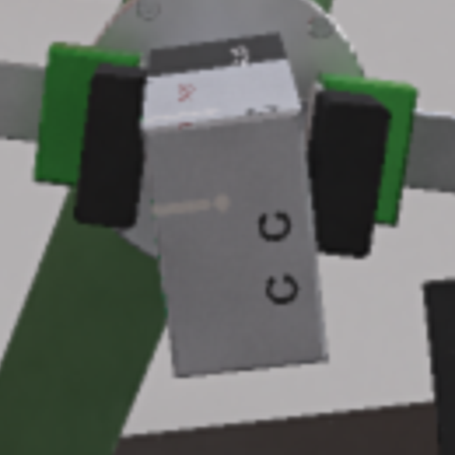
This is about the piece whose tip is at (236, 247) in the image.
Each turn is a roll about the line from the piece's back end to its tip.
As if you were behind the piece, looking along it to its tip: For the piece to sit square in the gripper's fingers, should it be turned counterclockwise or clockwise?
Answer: counterclockwise

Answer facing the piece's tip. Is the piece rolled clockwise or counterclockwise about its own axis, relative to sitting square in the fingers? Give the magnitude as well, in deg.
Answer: 15° counterclockwise

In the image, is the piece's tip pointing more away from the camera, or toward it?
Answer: toward
